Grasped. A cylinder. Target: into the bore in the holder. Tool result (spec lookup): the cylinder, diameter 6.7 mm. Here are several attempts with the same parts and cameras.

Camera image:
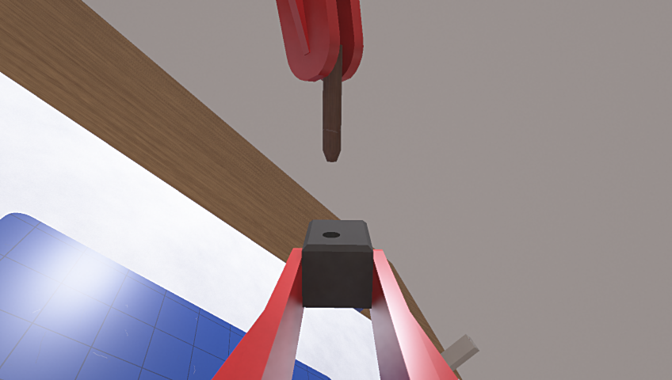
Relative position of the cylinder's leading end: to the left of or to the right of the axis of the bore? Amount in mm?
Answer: 0.0 mm
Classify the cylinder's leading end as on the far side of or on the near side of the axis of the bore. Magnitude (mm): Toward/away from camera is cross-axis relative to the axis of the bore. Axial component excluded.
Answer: 0.0 mm
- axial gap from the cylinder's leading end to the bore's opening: 28.3 mm

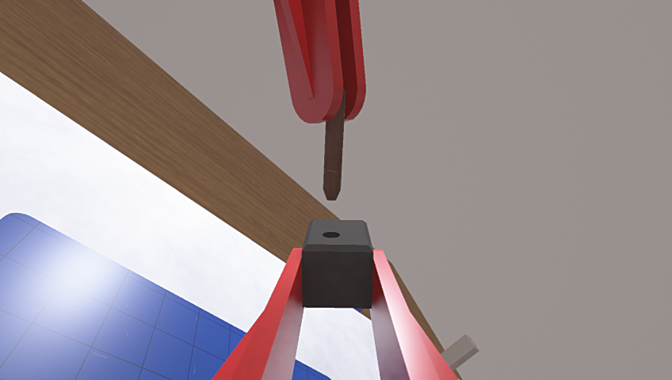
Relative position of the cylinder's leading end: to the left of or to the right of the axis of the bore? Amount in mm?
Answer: 0.1 mm left
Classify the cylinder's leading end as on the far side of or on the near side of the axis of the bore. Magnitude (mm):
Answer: 0.0 mm
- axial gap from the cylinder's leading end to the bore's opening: 13.9 mm

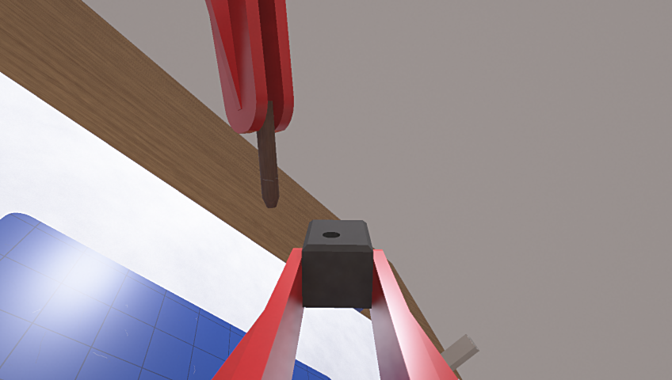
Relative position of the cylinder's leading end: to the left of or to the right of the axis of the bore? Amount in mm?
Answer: 22.7 mm left
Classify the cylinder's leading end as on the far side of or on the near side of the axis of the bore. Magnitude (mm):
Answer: 5.9 mm to the far side
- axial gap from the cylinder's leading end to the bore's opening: 9.8 mm

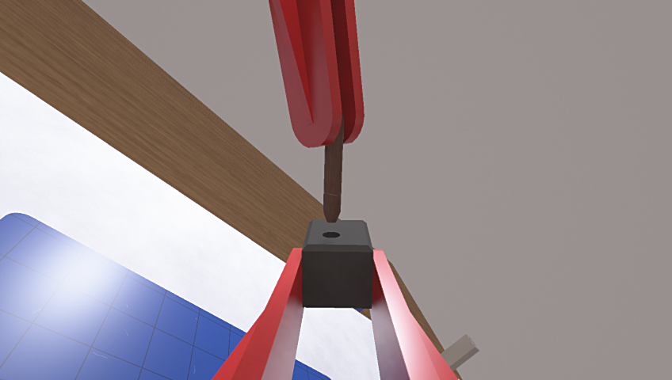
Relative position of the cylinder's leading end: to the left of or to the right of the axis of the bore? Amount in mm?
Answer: 0.1 mm right
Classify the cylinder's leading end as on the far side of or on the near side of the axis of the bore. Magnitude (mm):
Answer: 0.1 mm to the near side
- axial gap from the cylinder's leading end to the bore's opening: 5.3 mm

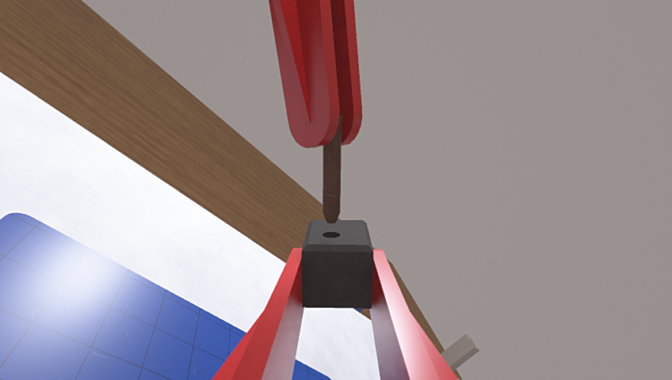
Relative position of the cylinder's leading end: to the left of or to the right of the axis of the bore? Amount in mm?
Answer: 0.0 mm
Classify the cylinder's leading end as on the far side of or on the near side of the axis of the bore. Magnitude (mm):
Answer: 0.0 mm
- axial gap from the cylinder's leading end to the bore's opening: 5.1 mm

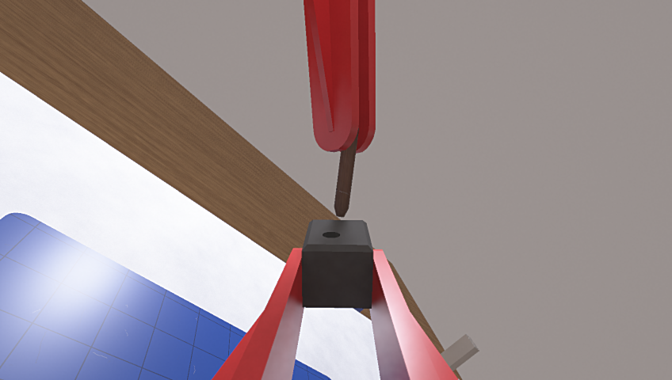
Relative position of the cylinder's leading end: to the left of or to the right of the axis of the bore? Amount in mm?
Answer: 3.6 mm right
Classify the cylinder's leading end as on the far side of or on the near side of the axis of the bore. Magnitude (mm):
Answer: 22.6 mm to the far side
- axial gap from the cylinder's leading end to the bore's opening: 0.4 mm

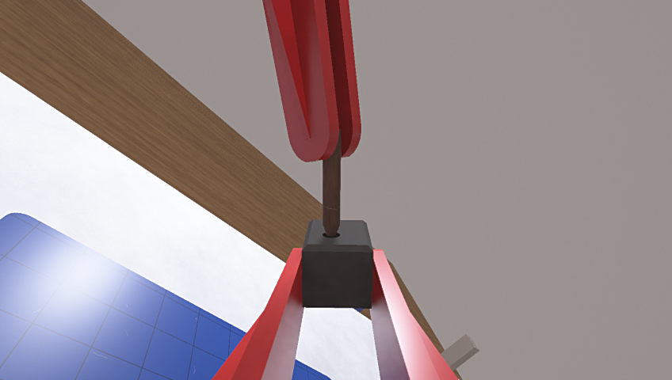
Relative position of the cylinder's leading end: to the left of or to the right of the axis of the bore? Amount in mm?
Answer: 0.0 mm
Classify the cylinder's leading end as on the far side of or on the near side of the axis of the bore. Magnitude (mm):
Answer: 0.0 mm
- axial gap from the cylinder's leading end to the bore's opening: 0.1 mm

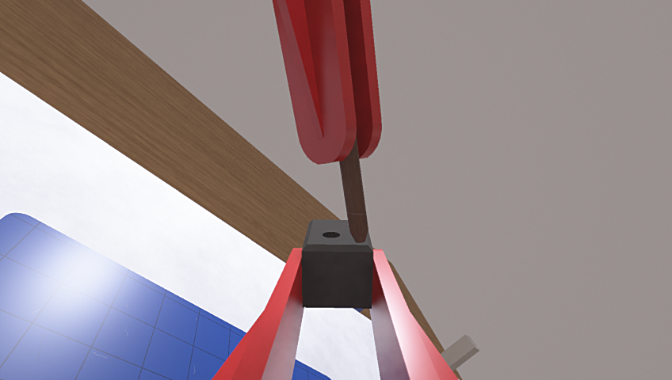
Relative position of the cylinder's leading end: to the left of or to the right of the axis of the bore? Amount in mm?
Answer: 10.7 mm right
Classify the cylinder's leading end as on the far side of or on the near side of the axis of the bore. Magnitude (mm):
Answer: 10.9 mm to the near side
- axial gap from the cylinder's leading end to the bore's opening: 2.0 mm
